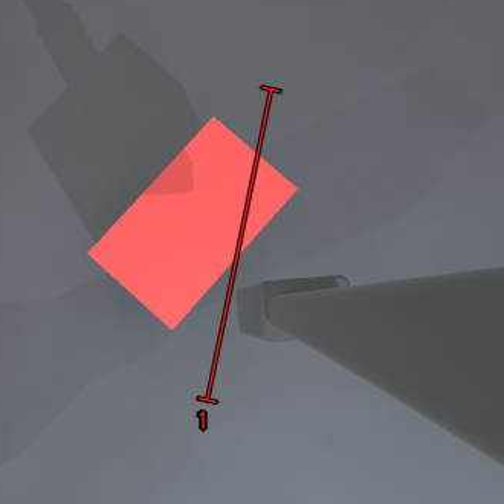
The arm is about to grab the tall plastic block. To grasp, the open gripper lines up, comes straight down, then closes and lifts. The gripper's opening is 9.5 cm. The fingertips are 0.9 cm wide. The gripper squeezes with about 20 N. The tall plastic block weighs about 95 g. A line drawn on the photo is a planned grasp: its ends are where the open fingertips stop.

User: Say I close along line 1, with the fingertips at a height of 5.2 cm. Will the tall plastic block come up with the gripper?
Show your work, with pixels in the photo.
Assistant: Open fingertips: [207, 400] and [271, 89]
Way in: clear.
The fingers overlap it by 2.5 cm from their tips.
They meet a corner or a slope.
That's too steep for friction to hold.
Answer: No.
